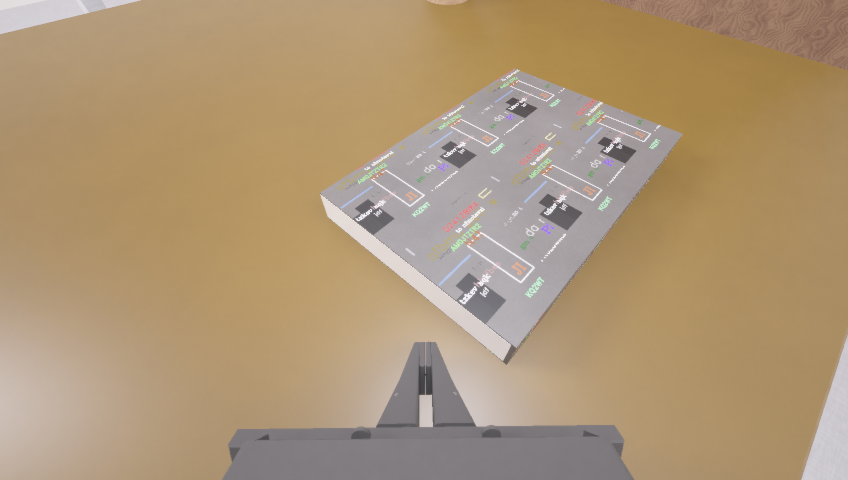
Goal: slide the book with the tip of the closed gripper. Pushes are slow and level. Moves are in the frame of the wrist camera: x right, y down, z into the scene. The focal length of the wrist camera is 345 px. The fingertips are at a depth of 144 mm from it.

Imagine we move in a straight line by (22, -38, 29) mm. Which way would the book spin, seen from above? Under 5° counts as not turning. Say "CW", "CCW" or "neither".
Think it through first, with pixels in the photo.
The push goes from (425, 355) to (469, 260).
In the photo, it goes mostly up.
The center of mass is at (511, 174). Projected to the push's height, it's at (510, 180).
The push's line passes through the center of mass.
Pushing up, through the center of mass, slides it with almost no turn.
Answer: neither
